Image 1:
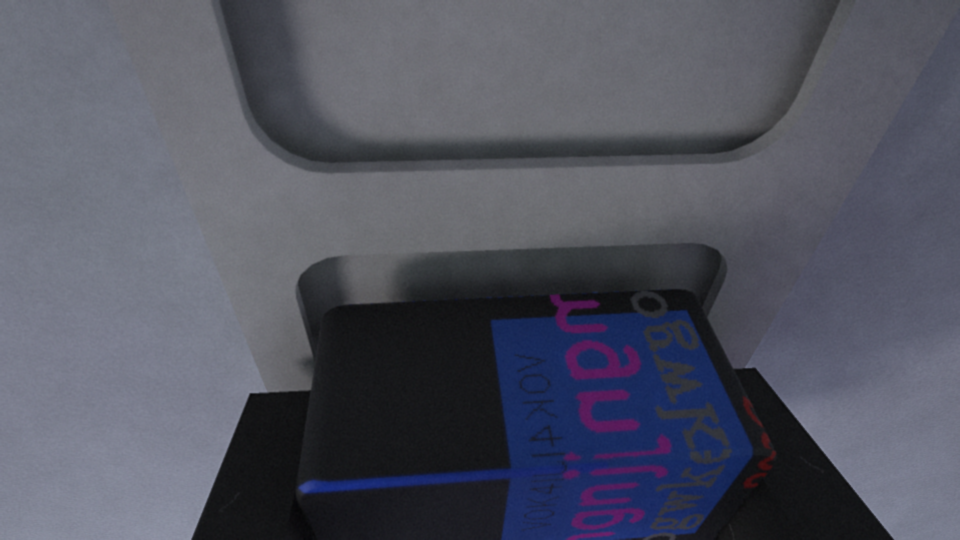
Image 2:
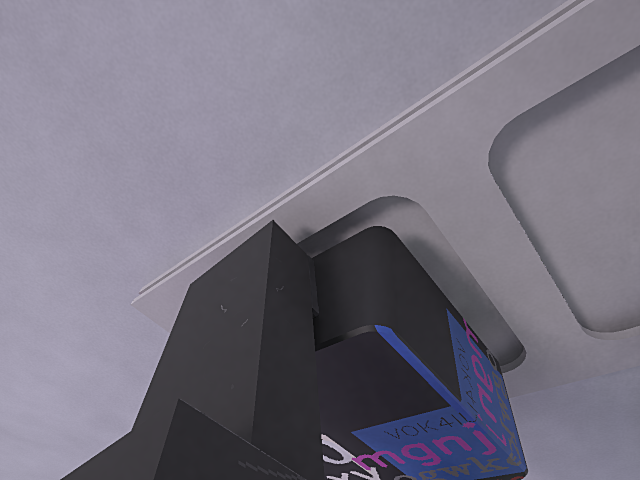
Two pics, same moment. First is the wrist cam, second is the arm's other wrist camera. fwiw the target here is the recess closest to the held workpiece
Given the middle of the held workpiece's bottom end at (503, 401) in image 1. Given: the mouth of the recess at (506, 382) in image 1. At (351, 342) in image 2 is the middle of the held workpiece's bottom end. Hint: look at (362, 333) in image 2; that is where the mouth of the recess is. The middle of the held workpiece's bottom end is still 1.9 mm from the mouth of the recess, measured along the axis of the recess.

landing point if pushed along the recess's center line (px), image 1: (502, 392)
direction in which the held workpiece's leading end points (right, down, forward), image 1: [-0.09, -0.69, 0.72]
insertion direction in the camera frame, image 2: [0.12, -0.61, 0.78]
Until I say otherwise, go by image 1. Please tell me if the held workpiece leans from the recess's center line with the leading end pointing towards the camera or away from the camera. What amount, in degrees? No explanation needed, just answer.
0°
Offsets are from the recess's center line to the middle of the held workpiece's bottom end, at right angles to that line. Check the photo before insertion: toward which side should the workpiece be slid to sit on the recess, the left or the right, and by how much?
The right, 0.9 mm
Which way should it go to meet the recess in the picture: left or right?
Right
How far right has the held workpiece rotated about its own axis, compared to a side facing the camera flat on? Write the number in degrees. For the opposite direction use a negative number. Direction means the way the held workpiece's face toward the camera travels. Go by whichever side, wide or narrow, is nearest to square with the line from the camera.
8
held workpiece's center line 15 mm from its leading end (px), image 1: (515, 484)
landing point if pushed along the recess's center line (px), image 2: (352, 336)
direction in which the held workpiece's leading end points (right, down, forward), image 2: [0.12, -0.61, 0.78]
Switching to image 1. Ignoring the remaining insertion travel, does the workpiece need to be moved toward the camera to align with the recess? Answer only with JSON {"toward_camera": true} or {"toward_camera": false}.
{"toward_camera": true}
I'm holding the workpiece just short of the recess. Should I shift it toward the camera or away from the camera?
I should shift it toward the camera.
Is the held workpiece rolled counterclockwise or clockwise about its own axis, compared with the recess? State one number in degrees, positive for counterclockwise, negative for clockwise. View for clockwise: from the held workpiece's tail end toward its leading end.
0
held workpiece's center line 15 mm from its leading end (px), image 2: (347, 396)
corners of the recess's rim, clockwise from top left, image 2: (192, 304), (404, 181), (536, 363), (338, 419)
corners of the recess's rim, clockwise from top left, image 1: (284, 257), (743, 241), (641, 458), (347, 477)
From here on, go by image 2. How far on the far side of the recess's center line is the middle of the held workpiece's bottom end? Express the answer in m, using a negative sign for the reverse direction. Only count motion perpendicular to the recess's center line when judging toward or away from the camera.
0.0014
